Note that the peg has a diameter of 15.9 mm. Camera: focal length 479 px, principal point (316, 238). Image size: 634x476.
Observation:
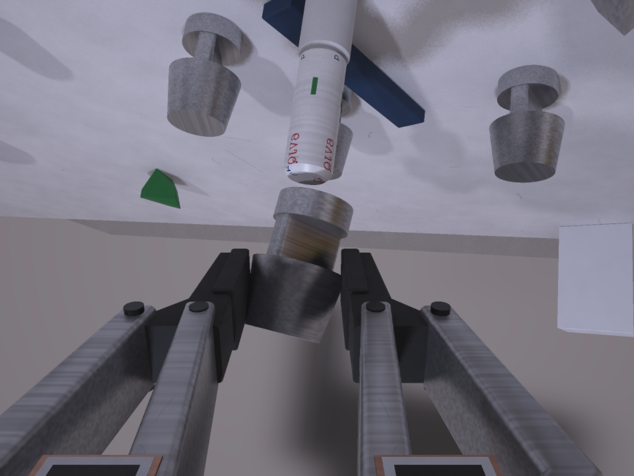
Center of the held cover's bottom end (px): (316, 201)
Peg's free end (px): (306, 178)
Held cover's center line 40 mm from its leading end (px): (284, 322)
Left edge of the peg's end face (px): (287, 175)
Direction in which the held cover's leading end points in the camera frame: [0.25, -0.95, 0.21]
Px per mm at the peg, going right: 3.1
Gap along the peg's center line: 6 mm
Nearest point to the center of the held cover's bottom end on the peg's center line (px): (304, 195)
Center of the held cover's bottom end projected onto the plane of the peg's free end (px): (318, 184)
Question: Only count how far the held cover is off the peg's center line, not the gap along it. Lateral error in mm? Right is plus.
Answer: 4 mm
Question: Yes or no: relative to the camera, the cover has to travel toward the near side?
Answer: Yes
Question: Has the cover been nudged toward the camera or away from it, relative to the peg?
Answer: Away from it
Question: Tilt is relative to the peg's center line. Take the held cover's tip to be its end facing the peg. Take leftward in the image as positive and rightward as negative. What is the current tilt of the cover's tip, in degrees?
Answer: -7°
